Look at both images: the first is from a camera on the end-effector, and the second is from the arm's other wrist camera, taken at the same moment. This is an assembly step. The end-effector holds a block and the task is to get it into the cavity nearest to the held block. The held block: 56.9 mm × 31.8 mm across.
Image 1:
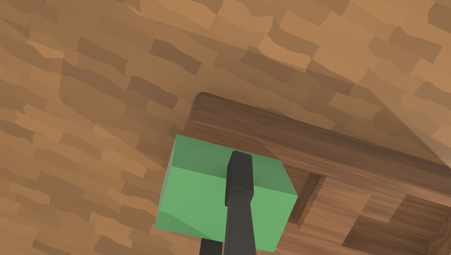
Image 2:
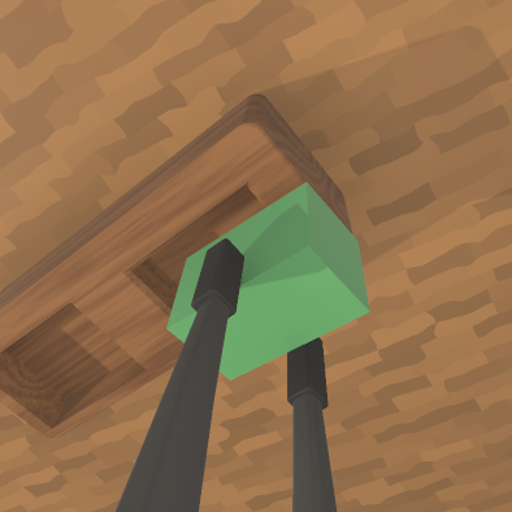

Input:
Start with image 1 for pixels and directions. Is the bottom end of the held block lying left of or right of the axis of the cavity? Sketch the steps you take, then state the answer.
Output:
Leading end at (221, 173), cavity at (258, 188)
Gap along the axis ≈ 4.3 mm
Pushed straight in, it lands at (221, 169)
Its miss has a component of 37.0 px left
Scale that way ≈ 1.81 px/mm
Offset = 37.0 / 1.81 = 20.4 mm
So: Left

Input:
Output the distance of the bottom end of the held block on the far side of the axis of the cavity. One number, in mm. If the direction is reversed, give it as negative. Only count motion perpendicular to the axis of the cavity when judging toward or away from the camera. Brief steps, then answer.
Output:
Image 1: leading end at (221, 173), cavity at (258, 188)
Image 2: leading end at (270, 249), cavity at (216, 265)
Let g be the gap along the axis, d the offset away from image 1's camera, and s the offset to the right in image 1
s ≈ -20.4 mm
In image 1 it looks -9.0 mm out along the axis: 0.57 g + 0.82 d + 0.07 s = -9.0
In image 2 it looks -10.2 mm out along the axis: 0.55 g - 0.28 d + 0.79 s = -10.2
Solving: g = 4.5 mm, d = -12.3 mm
So: -12.3

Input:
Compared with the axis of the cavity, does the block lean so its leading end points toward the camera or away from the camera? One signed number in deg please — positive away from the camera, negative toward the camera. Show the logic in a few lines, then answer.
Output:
If it were straight, the block would be seen about 32° from end-on
It's seen about 28° from end-on
Its tail end leans 32 - 28 = 4° toward the camera, so its leading end points away from the camera
So: 4

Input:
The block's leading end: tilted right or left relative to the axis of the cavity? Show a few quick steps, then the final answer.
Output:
Leading end at (221, 173)
30 mm back along its center line: (225, 204)
If it were straight, that would be at (217, 208)
The difference has a component of 7.6 px right
At about 2.18 px/mm, that's 7.6 / 2.18 = 3.5 mm
Its tail end leans asin(3.5 / 30) = 7° that way, so its leading end points left
So: Left
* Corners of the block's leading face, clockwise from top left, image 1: (176, 134), (280, 160), (261, 209), (161, 187)
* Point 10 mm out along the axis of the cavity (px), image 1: (259, 199)
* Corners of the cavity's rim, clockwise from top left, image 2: (129, 273), (247, 189), (305, 256), (189, 330)
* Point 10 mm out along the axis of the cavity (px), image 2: (212, 279)
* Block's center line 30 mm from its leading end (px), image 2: (266, 307)
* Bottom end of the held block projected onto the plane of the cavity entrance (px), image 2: (270, 244)

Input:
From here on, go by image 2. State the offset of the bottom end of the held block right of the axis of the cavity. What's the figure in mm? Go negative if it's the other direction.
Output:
19.6

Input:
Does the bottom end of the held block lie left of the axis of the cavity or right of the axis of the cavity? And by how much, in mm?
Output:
Right, 19.6 mm
